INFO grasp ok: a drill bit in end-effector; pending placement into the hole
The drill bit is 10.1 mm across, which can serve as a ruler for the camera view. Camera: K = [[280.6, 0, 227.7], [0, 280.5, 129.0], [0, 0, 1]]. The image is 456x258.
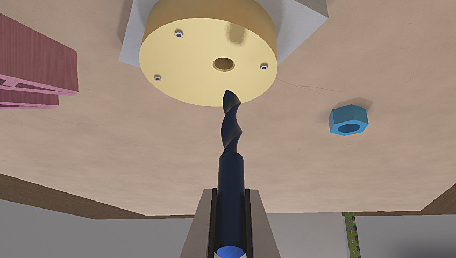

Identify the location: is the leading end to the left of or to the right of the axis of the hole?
Right
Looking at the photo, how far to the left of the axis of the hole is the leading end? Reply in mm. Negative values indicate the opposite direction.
-5.6
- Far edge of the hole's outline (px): (223, 70)
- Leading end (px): (232, 96)
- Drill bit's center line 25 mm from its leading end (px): (231, 123)
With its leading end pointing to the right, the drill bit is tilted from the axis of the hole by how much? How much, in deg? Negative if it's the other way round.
0
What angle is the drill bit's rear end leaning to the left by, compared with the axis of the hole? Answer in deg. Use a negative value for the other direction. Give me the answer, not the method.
0
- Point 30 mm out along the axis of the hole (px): (221, 108)
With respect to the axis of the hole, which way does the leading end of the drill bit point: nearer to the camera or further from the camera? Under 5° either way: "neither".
Further
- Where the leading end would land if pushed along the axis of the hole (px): (233, 65)
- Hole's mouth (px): (223, 64)
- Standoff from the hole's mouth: 21.9 mm
